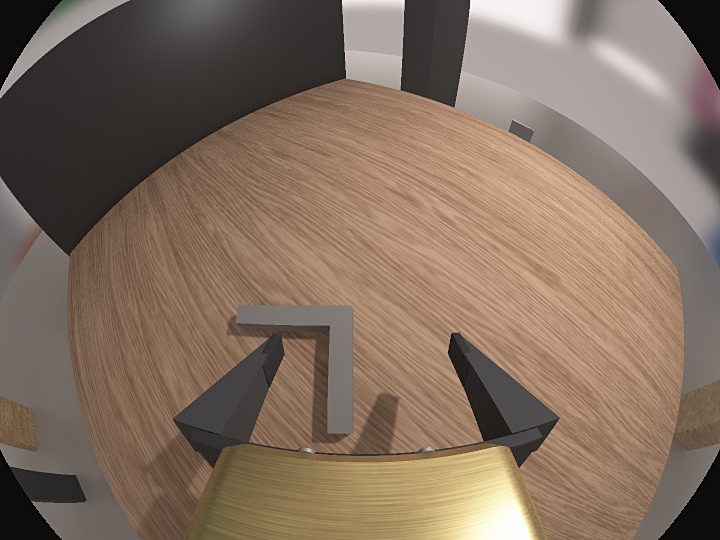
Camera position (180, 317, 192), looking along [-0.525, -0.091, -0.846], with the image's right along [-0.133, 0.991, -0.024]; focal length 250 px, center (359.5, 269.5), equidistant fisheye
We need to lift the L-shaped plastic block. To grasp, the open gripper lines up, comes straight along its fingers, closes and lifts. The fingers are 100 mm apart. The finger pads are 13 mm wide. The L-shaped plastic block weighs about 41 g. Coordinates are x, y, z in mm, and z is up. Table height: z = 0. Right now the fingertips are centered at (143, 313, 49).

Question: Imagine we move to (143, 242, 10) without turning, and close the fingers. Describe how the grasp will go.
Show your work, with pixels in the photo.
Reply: Open fingertips: (221, 340) and (338, 348)
Their height above the table: 10 mm
Way in: a finger hits the L-shaped plastic block at (338, 372).
Answer: A finger hits the L-shaped plastic block on the way in.
